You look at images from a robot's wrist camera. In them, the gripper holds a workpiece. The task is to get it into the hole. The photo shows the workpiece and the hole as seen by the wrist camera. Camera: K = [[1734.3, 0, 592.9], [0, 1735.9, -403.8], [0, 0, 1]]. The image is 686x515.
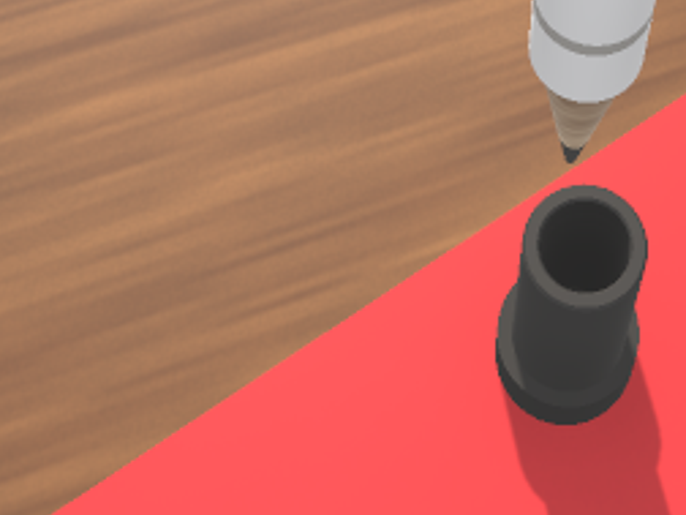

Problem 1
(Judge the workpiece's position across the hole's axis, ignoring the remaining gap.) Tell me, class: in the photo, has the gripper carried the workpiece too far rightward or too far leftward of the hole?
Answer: It has carried it too far leftward.
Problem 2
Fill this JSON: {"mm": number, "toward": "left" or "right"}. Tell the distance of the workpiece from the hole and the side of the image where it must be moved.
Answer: {"mm": 3.4, "toward": "right"}
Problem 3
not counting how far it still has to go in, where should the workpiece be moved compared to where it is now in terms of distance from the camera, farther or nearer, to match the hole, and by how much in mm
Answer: farther, 7.5 mm
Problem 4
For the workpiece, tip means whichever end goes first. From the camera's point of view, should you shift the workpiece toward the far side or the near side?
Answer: The far side
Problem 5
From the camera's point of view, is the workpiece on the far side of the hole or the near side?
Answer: The near side
